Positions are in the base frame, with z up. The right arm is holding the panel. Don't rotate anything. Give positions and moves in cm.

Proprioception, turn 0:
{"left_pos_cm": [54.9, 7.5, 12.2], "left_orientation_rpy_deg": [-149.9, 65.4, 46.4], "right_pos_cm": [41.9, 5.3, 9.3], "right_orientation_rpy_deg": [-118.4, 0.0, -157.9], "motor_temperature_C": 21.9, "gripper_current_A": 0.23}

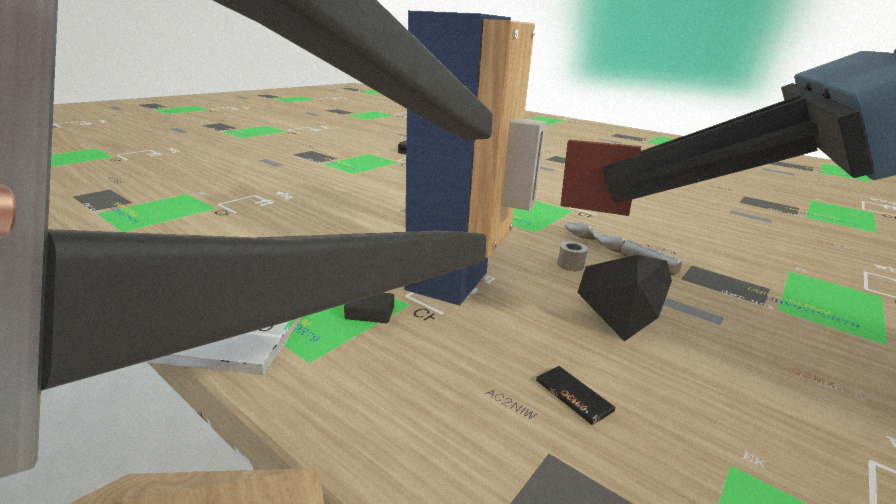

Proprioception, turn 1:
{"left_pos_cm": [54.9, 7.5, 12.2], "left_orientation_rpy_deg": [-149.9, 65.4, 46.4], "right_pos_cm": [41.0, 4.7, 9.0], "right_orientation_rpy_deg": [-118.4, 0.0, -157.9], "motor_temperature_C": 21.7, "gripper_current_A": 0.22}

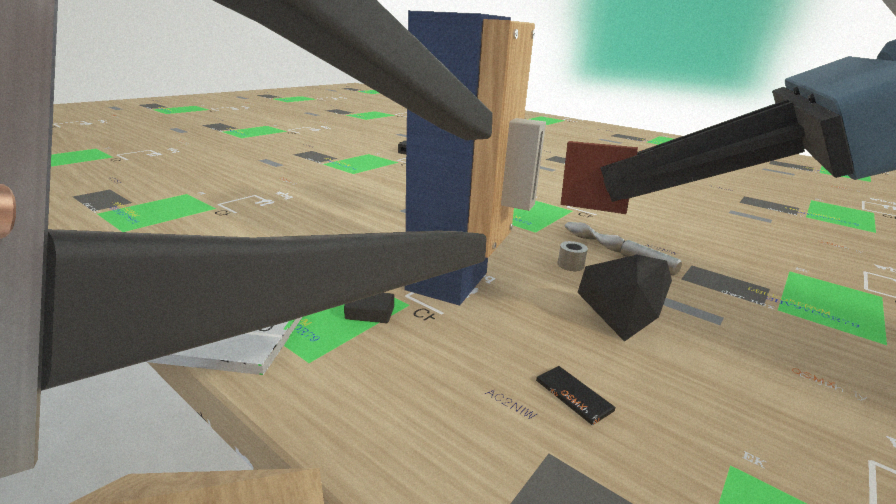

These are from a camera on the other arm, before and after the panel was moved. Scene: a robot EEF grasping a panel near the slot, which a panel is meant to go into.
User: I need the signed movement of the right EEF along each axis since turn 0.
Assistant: [-0.9, -0.6, -0.3]
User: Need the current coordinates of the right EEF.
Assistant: [41.0, 4.7, 9.0]
